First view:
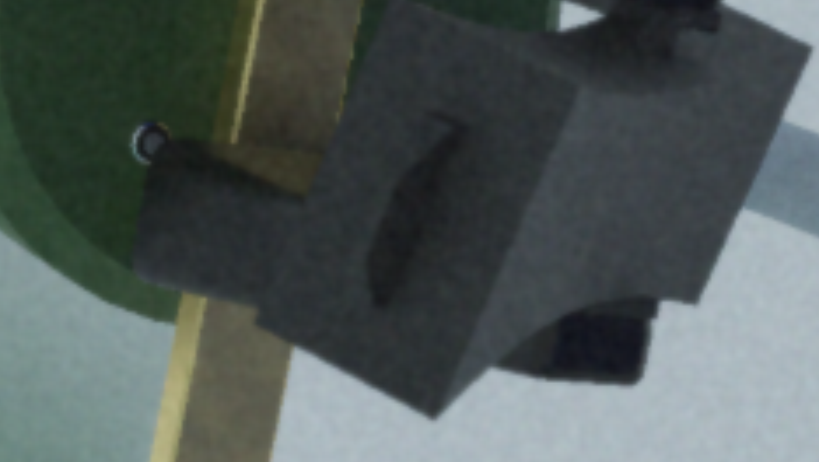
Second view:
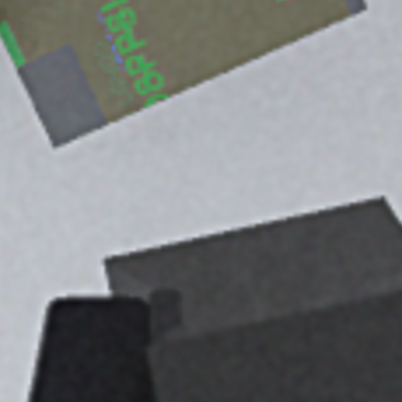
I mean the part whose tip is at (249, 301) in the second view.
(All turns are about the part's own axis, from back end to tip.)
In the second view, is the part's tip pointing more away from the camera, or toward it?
away
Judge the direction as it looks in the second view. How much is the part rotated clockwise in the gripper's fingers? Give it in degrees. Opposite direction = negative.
-12.4
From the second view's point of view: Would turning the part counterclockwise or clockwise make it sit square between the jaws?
clockwise
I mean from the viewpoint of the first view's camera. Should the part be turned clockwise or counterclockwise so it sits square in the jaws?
counterclockwise
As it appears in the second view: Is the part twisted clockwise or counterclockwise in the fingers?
counterclockwise
